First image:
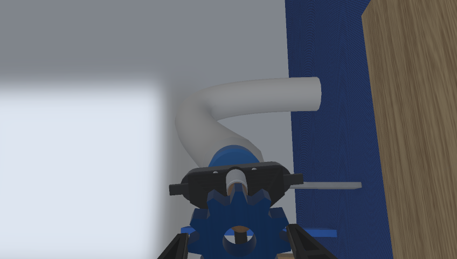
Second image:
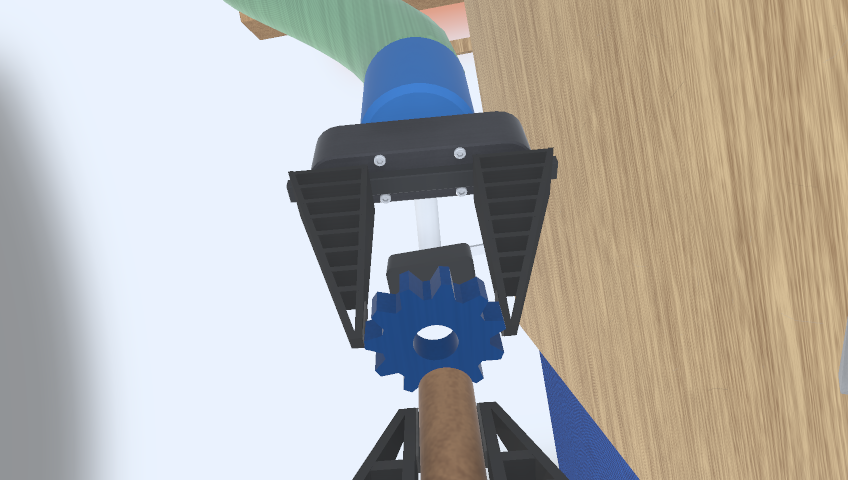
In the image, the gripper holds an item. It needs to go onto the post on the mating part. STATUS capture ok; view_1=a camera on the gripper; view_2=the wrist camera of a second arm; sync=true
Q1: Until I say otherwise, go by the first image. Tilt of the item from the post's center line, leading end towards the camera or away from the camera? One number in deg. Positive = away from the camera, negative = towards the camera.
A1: -2
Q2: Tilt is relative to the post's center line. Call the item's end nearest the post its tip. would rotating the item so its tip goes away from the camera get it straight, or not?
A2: yes
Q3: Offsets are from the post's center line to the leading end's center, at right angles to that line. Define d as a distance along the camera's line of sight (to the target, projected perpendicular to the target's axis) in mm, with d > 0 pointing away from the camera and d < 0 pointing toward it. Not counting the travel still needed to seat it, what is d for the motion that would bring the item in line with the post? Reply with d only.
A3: 10
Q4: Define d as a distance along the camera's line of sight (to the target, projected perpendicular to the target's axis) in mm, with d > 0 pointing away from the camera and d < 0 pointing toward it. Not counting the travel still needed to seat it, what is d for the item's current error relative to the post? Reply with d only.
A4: -10
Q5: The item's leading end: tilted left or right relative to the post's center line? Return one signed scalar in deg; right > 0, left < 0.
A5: +1
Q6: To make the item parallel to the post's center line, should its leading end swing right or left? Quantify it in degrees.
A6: Left, 1 degree
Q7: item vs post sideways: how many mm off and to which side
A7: 2 mm, left
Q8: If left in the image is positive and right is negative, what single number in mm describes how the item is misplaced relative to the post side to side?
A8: +2 mm
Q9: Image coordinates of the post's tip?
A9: [241, 222]
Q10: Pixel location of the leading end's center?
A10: [238, 229]
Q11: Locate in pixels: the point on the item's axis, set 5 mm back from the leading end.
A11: [239, 235]
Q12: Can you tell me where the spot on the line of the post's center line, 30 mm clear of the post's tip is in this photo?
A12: [244, 253]
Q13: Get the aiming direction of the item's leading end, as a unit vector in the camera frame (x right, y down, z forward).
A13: [0.01, -0.17, 0.99]
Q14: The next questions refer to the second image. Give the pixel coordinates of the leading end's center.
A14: [435, 343]
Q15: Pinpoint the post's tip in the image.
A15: [445, 382]
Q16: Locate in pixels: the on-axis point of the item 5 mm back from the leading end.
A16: [434, 332]
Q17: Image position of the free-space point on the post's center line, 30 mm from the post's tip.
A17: [439, 311]
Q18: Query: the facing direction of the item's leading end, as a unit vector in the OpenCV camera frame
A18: [0.03, 0.50, -0.87]
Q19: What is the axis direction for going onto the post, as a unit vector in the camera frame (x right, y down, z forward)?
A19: [0.02, 0.48, -0.88]
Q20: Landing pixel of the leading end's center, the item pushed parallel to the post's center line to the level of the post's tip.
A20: [440, 413]
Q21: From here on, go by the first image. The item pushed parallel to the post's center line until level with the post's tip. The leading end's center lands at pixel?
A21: [236, 204]
